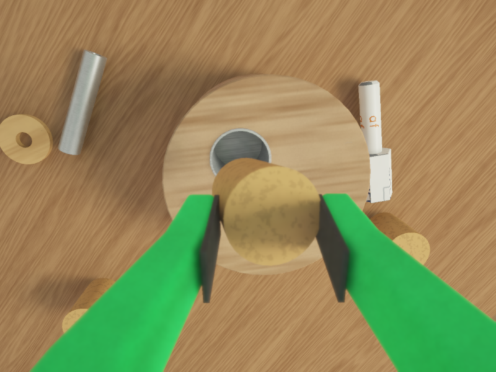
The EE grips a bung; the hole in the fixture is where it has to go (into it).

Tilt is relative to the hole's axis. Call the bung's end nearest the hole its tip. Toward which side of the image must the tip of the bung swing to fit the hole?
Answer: Right

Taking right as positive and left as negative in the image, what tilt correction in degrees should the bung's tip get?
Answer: 10°

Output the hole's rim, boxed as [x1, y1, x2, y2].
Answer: [211, 130, 269, 186]

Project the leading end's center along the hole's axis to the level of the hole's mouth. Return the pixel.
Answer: [240, 164]

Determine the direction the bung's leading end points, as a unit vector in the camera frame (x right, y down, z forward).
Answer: [-0.23, -0.18, 0.96]

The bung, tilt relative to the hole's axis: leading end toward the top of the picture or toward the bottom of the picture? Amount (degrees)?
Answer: 7° down

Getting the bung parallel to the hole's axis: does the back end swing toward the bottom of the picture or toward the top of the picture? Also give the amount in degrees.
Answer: 7° down

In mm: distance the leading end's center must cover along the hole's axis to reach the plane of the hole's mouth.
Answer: Unclear when looking along the axis: probably 38 to 59 mm. A look from the side would settle it.

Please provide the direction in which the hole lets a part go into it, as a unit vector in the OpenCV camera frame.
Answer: [-0.06, -0.31, 0.95]

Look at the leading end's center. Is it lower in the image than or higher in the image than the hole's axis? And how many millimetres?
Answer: 3.1 mm lower

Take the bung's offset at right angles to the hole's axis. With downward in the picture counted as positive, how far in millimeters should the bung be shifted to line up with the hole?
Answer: -3.1 mm

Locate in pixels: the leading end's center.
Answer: [244, 190]

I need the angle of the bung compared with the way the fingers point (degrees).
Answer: 17

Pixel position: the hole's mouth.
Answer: [240, 159]
